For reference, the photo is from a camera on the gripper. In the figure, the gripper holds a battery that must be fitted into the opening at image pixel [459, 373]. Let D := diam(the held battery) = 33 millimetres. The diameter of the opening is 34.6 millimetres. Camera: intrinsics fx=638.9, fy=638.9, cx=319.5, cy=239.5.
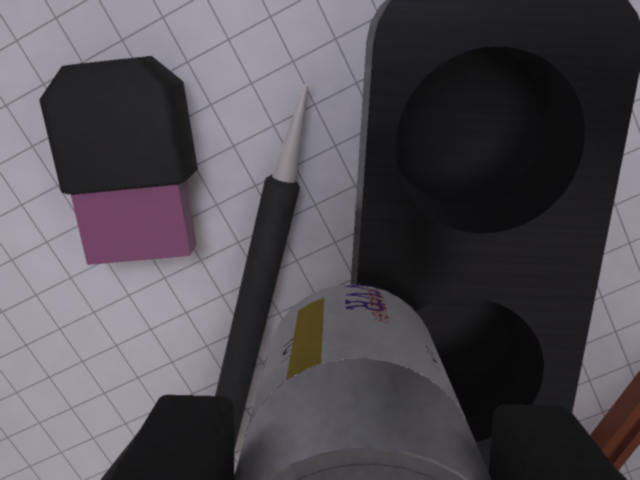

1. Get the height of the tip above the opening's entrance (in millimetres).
6.0 mm
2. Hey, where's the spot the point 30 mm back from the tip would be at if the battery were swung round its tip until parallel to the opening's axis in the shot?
x=356, y=463
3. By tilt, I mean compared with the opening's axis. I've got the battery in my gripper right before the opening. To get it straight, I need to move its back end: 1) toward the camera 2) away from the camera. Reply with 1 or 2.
2
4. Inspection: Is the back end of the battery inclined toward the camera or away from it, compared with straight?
The back end is inclined 7° toward the camera.
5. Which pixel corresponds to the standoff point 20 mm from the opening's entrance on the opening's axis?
x=480, y=431
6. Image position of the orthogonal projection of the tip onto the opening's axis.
x=465, y=389
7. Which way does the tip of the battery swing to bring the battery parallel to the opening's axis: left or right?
Right
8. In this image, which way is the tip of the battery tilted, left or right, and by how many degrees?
Left, 2 degrees
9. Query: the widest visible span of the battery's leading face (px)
167 px
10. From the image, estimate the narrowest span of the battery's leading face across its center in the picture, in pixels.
156 px
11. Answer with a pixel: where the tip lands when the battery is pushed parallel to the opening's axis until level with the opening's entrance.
x=350, y=349
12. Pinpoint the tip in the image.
x=351, y=364
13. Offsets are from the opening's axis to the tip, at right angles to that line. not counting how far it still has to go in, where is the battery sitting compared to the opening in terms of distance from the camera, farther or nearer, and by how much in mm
nearer, 10.3 mm
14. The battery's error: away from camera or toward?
Toward the camera.
